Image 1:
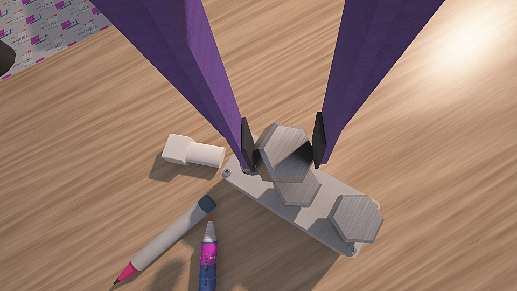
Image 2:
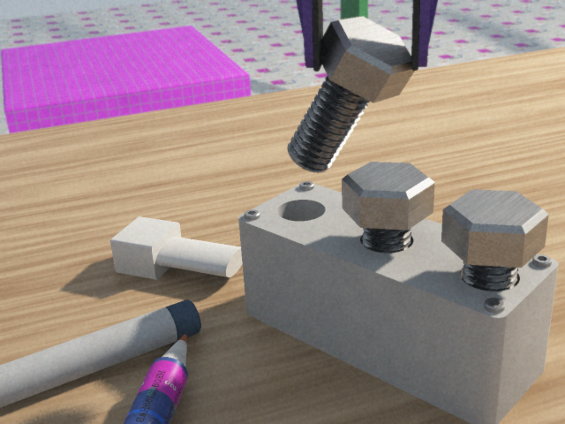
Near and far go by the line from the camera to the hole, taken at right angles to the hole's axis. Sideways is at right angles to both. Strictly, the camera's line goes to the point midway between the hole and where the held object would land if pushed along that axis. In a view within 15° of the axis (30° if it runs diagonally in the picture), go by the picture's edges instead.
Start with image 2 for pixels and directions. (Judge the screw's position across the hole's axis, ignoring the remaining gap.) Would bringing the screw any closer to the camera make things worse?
Yes
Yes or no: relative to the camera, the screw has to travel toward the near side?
No
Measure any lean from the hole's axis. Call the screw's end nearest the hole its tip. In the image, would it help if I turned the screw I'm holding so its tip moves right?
Yes
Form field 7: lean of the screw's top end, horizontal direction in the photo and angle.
Right, 27°
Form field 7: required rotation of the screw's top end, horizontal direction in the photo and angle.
Left, 27°
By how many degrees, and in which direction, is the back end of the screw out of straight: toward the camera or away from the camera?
16°, toward the camera
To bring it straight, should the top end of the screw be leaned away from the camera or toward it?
Lean it 16 degrees away from the camera.
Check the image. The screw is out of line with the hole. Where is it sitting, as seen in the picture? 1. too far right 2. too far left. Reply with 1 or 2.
1
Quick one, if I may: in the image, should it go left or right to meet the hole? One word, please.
left
